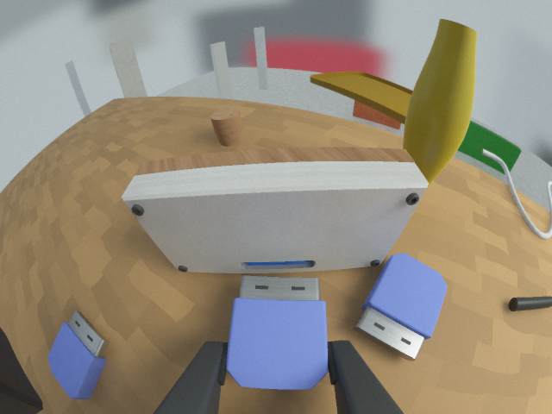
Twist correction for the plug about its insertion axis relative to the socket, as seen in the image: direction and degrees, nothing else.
counterclockwise 3°
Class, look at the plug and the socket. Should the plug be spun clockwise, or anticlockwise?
anticlockwise
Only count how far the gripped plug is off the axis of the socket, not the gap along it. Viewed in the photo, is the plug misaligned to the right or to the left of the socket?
Right
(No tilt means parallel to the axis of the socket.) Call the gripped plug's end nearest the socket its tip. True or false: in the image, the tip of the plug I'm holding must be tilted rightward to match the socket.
False
